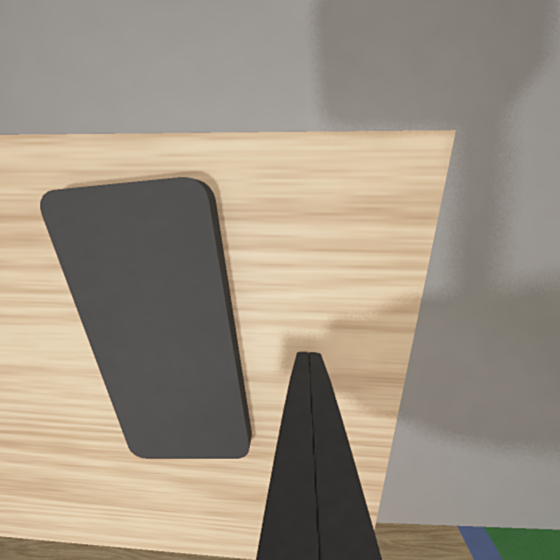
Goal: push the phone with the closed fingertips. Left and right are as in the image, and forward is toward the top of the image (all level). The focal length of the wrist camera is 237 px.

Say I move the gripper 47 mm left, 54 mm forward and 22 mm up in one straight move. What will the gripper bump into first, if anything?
Nothing
